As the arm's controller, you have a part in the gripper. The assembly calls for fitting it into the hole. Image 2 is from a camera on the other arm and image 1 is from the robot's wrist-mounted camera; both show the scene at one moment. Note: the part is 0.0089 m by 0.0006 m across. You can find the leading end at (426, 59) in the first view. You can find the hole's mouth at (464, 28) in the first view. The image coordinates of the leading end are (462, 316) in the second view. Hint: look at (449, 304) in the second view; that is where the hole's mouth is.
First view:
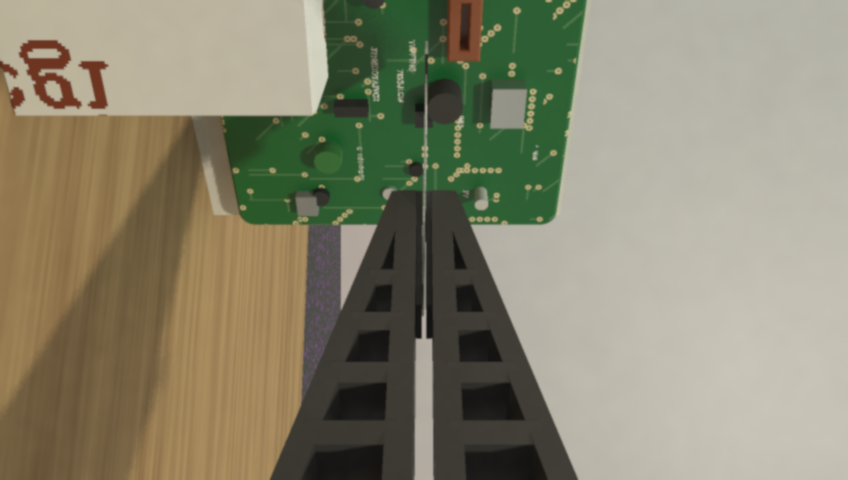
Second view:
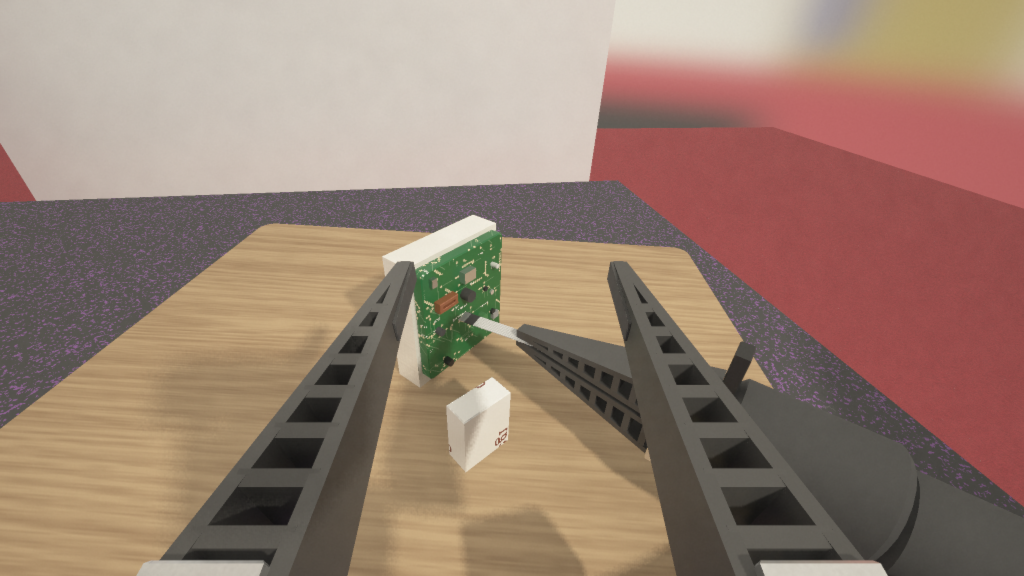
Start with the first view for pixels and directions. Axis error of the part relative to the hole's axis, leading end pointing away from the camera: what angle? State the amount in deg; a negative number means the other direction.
-11
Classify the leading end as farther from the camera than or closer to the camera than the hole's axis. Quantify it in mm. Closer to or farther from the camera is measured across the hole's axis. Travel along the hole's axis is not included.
farther, 3.1 mm
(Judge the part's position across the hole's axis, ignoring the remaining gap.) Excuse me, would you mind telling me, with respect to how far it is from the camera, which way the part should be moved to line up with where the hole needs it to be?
Nearer the camera
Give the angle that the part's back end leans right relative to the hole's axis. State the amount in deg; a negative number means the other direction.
-1
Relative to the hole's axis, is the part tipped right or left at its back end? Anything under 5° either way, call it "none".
none
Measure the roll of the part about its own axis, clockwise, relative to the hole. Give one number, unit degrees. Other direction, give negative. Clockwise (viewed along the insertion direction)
0
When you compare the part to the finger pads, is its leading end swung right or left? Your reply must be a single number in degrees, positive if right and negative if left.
1
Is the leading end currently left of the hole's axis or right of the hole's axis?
left
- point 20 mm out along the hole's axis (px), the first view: (469, 76)
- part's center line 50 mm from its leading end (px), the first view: (423, 260)
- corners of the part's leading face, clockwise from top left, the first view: (425, 40), (428, 40), (428, 76), (425, 76)
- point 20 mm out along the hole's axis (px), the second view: (475, 317)
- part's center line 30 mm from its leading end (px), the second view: (507, 331)
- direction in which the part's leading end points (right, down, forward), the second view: [-0.90, -0.28, 0.33]
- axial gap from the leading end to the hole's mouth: 6.3 mm
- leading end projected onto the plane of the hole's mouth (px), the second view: (454, 311)
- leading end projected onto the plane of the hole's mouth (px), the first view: (426, 44)
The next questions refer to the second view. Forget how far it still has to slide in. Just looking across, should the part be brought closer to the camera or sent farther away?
closer
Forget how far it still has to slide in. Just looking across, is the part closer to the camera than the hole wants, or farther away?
farther away
